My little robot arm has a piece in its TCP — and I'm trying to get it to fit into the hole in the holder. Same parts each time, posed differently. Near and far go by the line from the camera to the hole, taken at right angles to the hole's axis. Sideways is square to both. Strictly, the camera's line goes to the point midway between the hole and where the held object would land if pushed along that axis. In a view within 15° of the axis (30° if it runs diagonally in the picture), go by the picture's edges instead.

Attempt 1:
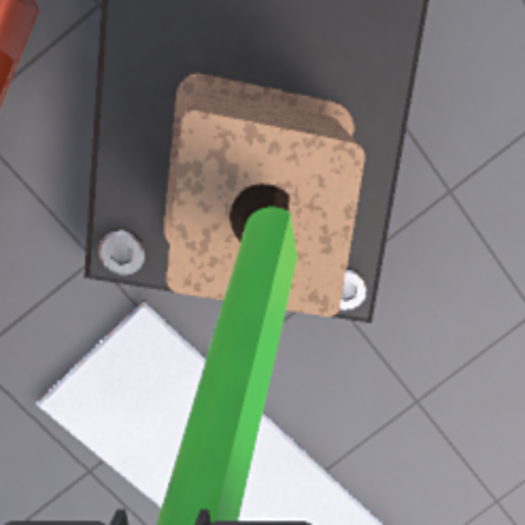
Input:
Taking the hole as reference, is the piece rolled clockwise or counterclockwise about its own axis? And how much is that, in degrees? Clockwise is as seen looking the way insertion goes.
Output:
Counterclockwise, 15 degrees
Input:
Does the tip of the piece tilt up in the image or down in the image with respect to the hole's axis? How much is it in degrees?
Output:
Up, 19 degrees
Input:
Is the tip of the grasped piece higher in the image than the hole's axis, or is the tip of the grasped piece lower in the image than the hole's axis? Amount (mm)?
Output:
Lower, 1 mm
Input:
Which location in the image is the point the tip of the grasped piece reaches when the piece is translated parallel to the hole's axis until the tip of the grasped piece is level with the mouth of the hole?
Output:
(275, 227)
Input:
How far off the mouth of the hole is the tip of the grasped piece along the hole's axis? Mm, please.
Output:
Can't tell exactly when looking along the axis: probably 0 to 12 mm. A side view would settle it.

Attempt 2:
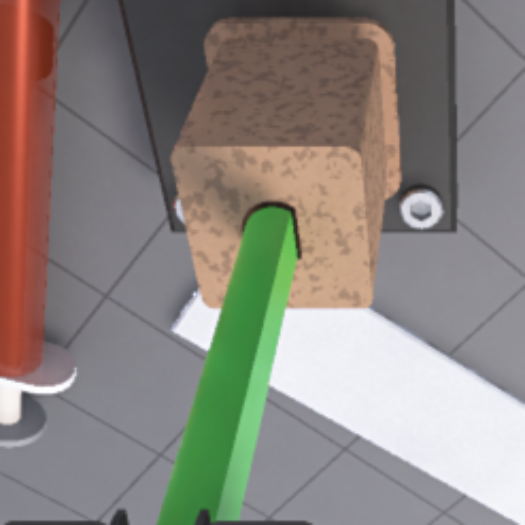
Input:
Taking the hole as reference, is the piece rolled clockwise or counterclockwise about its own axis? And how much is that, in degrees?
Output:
0 degrees
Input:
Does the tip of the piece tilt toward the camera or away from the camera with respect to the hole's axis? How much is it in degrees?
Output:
0 degrees
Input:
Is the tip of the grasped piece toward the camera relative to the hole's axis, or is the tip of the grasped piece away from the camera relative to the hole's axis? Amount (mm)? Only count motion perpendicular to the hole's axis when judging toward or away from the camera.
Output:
0 mm
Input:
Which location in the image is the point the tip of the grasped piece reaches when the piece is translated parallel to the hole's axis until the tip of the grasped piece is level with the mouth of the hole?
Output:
(277, 233)
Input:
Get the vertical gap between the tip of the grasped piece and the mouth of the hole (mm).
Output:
0 mm

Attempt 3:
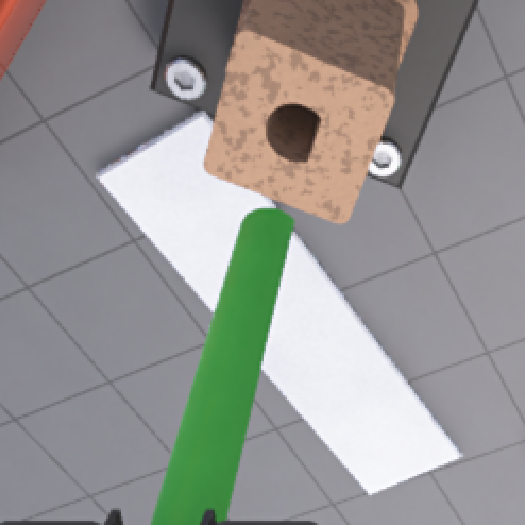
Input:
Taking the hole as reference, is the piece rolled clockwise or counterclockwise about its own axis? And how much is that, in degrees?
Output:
0 degrees
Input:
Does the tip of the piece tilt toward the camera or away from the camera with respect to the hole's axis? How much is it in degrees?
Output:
0 degrees
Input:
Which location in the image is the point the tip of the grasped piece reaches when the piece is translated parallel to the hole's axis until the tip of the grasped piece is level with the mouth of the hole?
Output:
(297, 133)
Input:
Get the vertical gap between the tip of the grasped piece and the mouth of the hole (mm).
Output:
27 mm
